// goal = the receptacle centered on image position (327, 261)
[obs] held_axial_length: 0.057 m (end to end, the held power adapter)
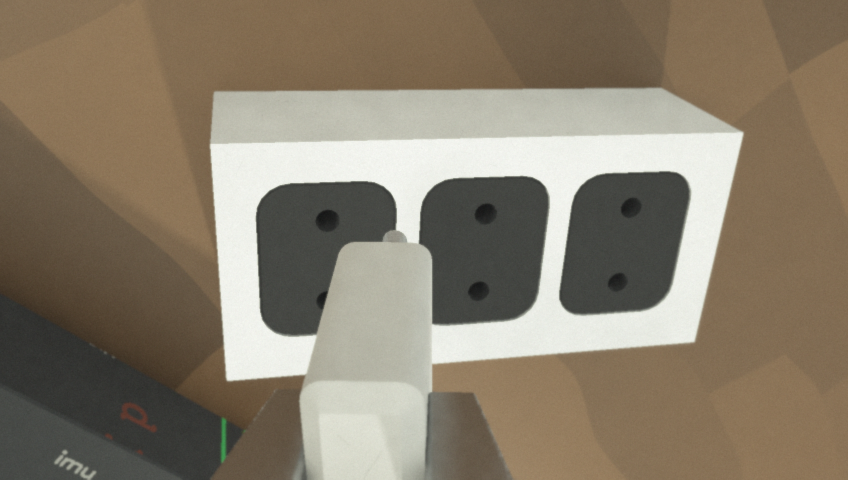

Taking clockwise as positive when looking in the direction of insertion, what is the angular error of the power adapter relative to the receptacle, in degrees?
-3°
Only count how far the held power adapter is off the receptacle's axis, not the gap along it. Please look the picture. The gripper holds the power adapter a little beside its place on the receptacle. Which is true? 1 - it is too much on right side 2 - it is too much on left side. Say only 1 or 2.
1
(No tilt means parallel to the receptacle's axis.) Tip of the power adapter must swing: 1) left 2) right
1
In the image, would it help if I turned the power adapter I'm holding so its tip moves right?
No
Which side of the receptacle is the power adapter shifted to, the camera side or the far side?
The camera side, 4.1 mm.
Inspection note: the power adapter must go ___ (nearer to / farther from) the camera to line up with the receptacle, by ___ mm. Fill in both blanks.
Farther from, 4.1 mm
